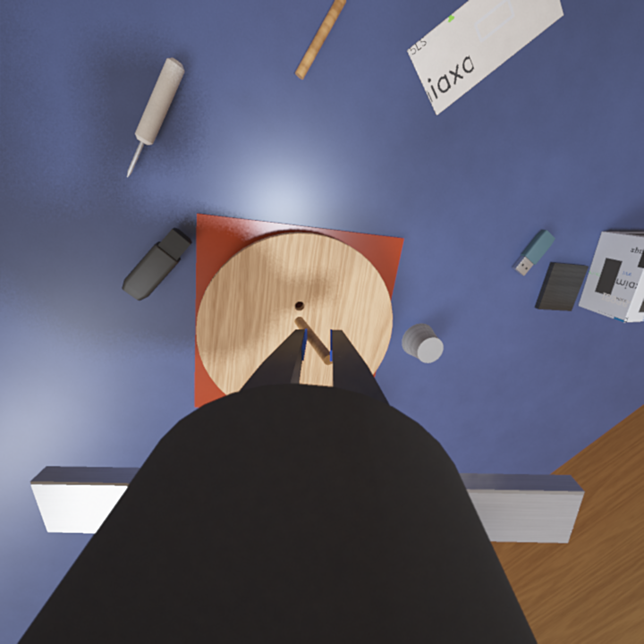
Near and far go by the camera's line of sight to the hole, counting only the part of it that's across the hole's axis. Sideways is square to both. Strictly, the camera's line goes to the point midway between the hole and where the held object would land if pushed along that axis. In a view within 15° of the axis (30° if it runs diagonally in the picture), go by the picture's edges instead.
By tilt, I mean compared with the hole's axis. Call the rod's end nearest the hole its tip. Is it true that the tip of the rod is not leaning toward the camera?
No

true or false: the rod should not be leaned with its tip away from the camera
false

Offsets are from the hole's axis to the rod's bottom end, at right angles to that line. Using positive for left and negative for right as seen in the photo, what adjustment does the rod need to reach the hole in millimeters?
-4.4 mm

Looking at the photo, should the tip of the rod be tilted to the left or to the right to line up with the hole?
To the right.

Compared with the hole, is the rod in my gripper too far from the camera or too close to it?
It's too close to the camera.

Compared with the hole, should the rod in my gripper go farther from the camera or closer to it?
It should go farther from the camera.
